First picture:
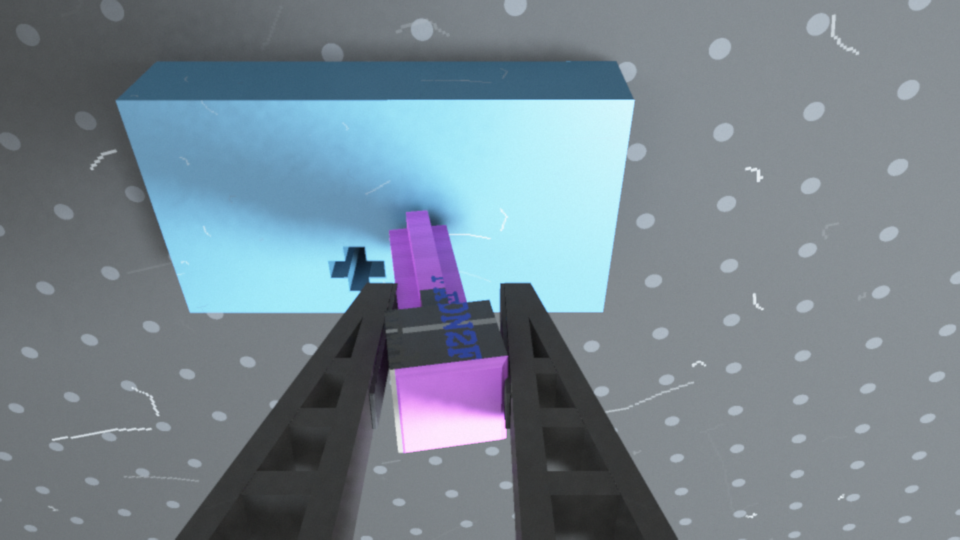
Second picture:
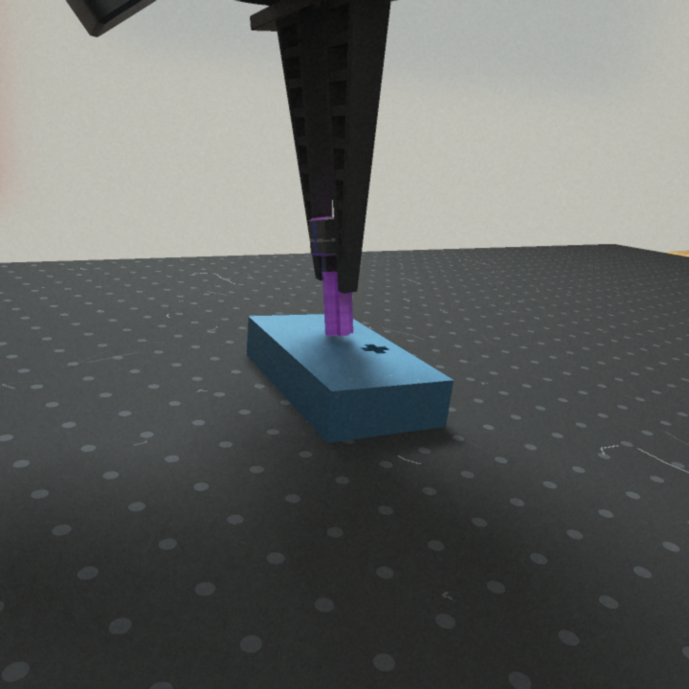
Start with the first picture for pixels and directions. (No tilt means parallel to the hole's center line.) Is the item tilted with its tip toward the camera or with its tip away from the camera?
It's tilted 6° with its tip away from the camera.
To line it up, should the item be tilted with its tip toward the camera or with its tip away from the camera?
Tilt it 6° with its tip toward the camera.
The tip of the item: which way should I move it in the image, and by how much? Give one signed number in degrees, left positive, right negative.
-9°
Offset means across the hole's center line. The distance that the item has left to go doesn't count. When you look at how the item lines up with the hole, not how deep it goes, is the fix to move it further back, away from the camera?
Yes
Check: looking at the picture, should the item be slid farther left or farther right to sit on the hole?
Farther left
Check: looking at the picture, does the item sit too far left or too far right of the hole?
Too far right
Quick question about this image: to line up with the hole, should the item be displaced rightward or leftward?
It should be displaced leftward.
